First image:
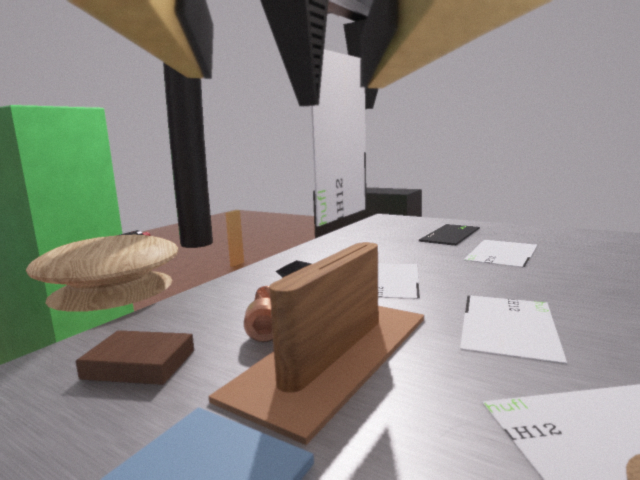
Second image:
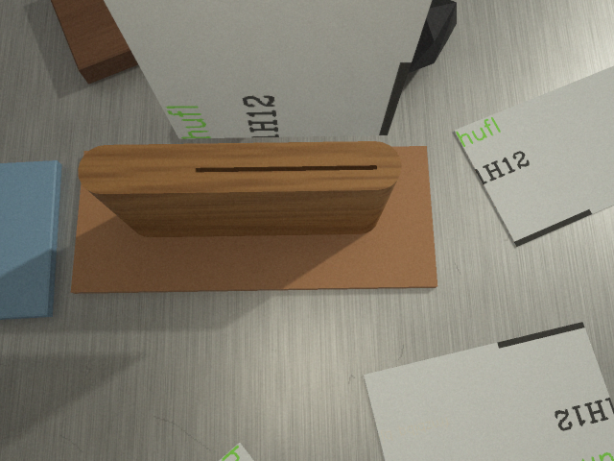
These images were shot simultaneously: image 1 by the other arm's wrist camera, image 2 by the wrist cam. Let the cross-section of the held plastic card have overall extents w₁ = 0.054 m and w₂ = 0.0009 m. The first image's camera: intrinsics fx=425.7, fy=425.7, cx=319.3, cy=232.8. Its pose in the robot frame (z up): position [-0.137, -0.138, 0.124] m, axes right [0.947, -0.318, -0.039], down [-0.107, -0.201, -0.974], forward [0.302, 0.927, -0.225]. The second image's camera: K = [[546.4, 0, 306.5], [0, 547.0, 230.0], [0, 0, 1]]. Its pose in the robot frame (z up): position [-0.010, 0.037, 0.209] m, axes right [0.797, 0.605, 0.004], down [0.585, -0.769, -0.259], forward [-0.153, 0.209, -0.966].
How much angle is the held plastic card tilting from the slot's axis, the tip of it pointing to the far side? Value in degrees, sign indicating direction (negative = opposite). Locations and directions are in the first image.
0

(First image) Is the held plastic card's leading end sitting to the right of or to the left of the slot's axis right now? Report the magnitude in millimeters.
0.0 mm

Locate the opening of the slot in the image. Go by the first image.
(345, 256)

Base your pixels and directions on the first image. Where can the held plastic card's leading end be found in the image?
(343, 216)

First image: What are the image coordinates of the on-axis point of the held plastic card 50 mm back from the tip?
(341, 125)

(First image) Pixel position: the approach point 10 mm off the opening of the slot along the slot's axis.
(344, 239)

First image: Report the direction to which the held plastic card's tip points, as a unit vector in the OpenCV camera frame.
[0.04, 0.97, 0.23]

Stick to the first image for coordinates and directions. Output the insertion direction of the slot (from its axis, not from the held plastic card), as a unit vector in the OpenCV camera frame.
[0.04, 0.97, 0.22]

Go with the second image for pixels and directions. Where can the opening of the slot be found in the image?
(286, 168)

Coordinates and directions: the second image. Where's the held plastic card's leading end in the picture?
(283, 135)

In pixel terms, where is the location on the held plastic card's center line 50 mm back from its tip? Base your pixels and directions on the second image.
(270, 11)

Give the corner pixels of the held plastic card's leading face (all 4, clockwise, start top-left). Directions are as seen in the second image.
(184, 135), (381, 132), (382, 135), (184, 139)

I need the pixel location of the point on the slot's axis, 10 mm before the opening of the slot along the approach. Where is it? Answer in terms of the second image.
(285, 155)

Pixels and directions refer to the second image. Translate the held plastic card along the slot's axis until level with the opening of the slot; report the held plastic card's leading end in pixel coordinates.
(286, 168)

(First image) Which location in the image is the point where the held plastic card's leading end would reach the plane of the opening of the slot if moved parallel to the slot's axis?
(344, 256)
